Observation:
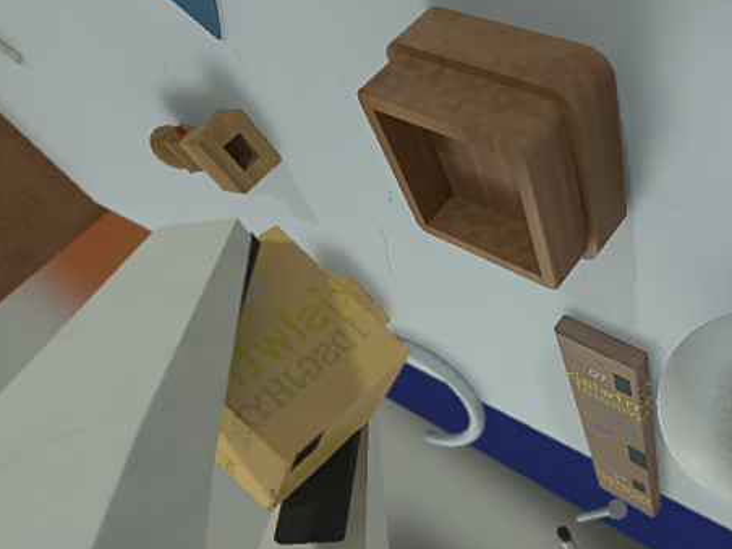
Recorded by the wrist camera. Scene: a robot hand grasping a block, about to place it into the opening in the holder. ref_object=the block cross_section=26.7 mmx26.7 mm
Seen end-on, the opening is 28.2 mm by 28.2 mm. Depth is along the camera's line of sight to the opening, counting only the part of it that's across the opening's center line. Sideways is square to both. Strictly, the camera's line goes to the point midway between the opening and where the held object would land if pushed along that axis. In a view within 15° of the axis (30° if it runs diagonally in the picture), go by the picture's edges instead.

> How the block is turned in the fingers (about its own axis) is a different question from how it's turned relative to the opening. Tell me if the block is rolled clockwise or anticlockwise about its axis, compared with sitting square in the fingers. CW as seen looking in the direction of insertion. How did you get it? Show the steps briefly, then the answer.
Across its leading end, its midline runs from [270, 272] to [391, 386]
Square in the fingers, that would run from [274, 299] to [392, 361]
So it's rolled about 30° clockwise
Answer: Clockwise

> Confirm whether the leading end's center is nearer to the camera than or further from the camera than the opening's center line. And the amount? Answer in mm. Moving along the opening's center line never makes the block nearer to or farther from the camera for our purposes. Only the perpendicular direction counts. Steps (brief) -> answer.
Leading end at [330, 329], opening at [461, 197]
Gap along the axis ≈ 30.5 mm
Pushed straight in, it lands at [447, 201]
Its miss has a component of 12.1 px further from the camera
Scale that way ≈ 2.49 px/mm
Offset = 12.1 / 2.49 = 4.9 mm
Answer: Further, 4.9 mm

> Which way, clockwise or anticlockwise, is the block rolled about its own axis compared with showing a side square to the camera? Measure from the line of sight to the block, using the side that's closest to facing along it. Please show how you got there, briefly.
Across its leading end, its midline runs from [270, 272] to [391, 386]
Square to the camera, that would run from [273, 262] to [384, 392]
So it's rolled about 15° anticlockwise
Answer: Anticlockwise

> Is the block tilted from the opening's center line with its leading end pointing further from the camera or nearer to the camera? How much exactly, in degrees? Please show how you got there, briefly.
If it were straight, the block would be seen about 79° from end-on
It's seen about 66° from end-on
Its rear end leans 79 - 66 = 13° nearer to the camera, so its leading end points further from the camera
Answer: Further, 13°

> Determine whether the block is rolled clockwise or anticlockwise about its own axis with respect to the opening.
Clockwise

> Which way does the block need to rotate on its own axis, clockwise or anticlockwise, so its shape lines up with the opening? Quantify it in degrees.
Anticlockwise, 29°

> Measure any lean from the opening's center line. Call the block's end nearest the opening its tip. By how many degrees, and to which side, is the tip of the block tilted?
9° to the right

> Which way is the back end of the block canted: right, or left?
It's canted left.
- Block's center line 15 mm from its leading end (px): [253, 388]
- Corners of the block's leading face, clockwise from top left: [277, 224], [412, 351], [374, 415], [264, 311]
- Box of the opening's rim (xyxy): [372, 108, 542, 277]
